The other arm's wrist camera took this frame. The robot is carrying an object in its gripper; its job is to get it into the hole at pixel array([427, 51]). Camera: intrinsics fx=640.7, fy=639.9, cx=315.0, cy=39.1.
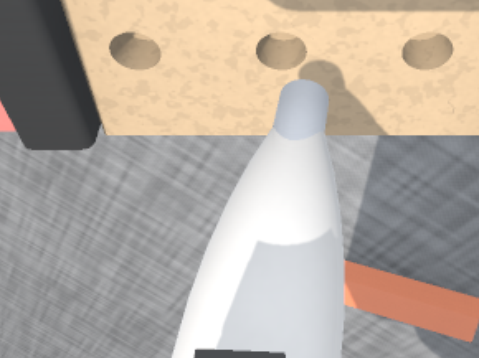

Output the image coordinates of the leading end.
[304, 96]
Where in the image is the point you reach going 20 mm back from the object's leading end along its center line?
[268, 294]
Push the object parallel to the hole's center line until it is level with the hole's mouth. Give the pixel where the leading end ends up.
[305, 48]
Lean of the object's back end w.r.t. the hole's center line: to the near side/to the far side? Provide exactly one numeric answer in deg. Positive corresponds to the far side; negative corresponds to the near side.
-2.1
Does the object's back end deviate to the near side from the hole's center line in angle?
Yes
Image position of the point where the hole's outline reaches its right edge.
[453, 49]
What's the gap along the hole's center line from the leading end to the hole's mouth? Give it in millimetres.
6.8 mm
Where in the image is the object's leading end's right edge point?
[329, 96]
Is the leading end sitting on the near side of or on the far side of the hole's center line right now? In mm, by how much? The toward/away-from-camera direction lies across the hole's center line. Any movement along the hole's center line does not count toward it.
Near side, 1.9 mm
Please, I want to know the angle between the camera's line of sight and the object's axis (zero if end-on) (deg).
45.5 degrees
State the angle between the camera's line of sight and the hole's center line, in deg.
43.2 degrees
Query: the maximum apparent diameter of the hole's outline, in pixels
51 px
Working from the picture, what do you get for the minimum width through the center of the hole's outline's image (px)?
37 px
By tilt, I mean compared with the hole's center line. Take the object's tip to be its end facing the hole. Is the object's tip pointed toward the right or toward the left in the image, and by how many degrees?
Toward the right, 6.5°
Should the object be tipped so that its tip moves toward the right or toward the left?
Its tip should move toward the left.
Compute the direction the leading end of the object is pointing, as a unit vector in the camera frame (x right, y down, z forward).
[0.12, -0.64, 0.76]
